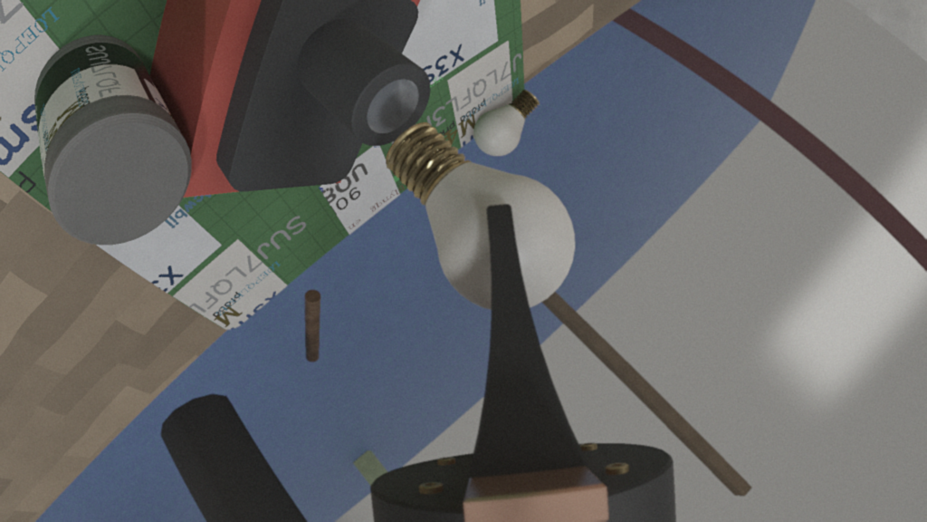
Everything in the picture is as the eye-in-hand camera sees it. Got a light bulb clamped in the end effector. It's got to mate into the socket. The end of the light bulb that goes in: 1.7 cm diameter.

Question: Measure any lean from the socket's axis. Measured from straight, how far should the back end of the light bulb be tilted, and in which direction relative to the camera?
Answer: 11°, toward the camera

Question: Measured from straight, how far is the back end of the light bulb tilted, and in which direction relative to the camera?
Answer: 11°, away from the camera

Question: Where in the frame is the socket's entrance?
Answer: (393, 106)

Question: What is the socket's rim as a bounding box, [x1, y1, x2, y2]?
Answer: [367, 79, 418, 133]

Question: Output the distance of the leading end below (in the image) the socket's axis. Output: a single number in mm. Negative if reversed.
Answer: 5

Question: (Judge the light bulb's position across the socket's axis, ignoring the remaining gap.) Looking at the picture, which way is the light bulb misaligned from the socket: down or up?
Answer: Down

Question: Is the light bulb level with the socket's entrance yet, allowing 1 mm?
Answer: No

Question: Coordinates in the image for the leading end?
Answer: (408, 145)

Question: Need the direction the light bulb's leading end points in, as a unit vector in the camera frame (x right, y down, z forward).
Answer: [-0.68, -0.71, 0.20]

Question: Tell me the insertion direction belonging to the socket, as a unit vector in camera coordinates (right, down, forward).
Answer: [-0.65, -0.66, 0.39]

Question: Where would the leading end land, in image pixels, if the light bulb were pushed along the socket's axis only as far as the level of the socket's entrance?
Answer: (381, 121)

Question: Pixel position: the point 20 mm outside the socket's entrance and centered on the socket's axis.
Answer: (437, 144)
